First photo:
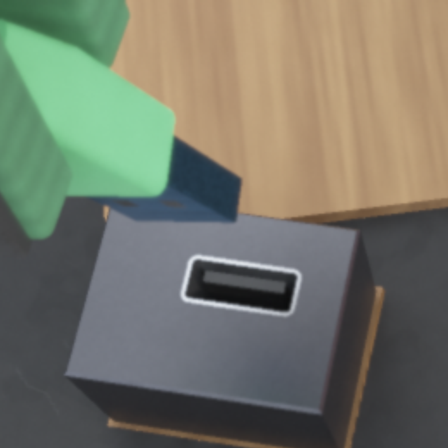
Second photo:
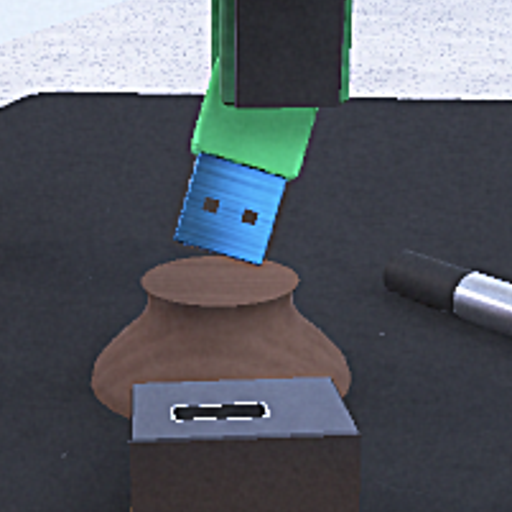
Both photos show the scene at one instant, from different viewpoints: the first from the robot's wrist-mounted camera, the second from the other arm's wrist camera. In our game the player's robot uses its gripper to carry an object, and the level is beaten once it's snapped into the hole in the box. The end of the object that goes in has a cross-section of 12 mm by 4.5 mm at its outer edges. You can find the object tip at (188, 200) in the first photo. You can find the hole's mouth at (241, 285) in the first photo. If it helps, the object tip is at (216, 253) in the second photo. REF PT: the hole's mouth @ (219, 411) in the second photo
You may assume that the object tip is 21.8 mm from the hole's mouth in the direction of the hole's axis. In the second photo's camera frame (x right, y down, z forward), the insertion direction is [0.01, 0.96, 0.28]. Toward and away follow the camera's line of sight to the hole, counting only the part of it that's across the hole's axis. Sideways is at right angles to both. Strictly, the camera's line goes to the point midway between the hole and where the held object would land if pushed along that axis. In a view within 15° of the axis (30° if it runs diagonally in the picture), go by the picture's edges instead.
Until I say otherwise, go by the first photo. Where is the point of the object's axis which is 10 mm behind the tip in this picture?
(121, 163)

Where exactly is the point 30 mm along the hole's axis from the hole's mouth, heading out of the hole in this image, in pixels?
(166, 144)

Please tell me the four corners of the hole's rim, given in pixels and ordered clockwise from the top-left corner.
(193, 257), (299, 273), (290, 314), (183, 298)

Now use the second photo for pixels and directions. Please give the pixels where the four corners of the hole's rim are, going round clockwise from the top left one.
(173, 407), (263, 403), (267, 416), (174, 420)

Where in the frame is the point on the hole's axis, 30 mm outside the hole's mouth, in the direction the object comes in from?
(216, 193)

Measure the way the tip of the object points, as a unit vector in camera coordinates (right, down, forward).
[-0.28, 0.96, 0.05]

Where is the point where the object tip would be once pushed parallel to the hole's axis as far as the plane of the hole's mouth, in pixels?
(219, 409)

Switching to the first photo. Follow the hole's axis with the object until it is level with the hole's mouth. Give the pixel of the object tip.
(239, 294)

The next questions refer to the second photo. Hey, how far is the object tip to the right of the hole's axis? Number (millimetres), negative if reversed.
-0.1

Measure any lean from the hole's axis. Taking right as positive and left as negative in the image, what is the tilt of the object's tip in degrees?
-17°

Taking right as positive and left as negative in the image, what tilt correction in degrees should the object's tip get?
17°

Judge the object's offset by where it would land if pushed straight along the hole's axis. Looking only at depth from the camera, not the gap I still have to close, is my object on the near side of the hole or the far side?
It's on the far side.

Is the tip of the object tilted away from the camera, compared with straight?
No

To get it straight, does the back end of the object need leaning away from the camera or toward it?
Toward the camera

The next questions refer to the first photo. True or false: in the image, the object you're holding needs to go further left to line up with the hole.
False

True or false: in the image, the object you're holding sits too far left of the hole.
True

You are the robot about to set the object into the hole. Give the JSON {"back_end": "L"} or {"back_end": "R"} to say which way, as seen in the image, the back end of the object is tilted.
{"back_end": "L"}
